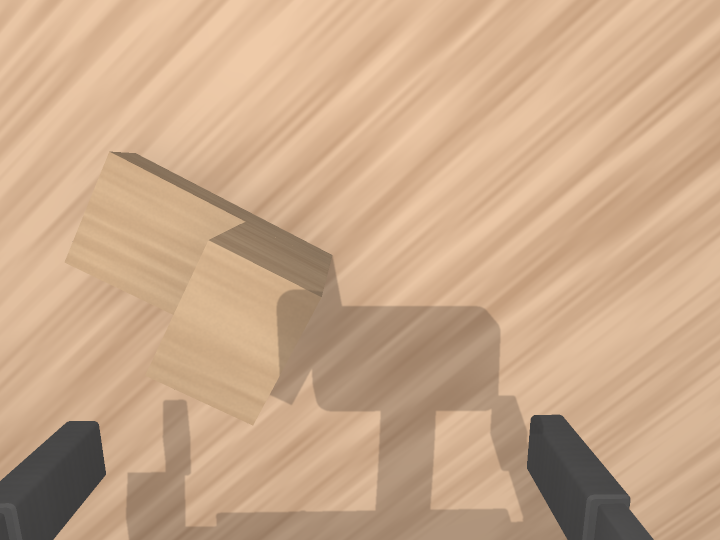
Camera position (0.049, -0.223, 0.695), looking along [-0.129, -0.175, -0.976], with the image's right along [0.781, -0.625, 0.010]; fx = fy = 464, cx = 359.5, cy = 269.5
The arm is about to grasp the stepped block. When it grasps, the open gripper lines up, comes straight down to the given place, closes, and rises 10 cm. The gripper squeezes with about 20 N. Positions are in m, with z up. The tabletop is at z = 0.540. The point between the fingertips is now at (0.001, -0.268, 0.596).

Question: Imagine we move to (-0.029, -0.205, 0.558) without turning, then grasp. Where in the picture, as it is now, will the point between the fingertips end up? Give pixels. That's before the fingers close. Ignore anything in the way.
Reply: (116, 284)

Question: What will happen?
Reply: A finger hits the stepped block on the way in.

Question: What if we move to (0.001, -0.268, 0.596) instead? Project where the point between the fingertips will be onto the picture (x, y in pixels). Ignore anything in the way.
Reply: (316, 445)
